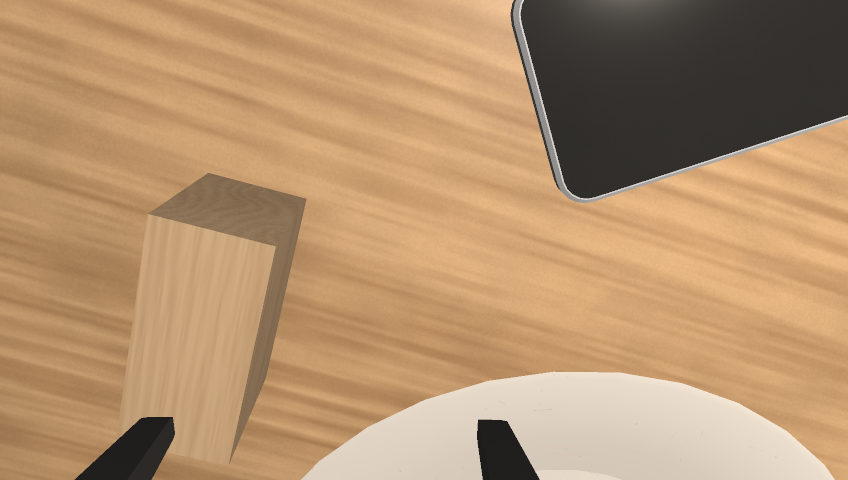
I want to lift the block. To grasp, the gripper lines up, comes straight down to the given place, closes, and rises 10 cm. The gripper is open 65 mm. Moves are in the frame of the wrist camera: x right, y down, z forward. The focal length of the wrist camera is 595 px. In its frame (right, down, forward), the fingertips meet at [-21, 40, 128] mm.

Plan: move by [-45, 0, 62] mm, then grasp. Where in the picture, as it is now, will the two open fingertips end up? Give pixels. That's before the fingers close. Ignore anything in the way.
[114, 364] and [319, 366]

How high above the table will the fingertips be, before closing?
30 mm

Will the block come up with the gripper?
Yes

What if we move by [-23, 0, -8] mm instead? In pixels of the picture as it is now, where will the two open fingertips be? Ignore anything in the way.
[40, 438] and [366, 440]

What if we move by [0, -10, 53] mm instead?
[247, 336] and [461, 339]

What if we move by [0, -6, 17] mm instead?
[203, 380] and [471, 383]

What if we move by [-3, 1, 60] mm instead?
[245, 370] and [451, 372]
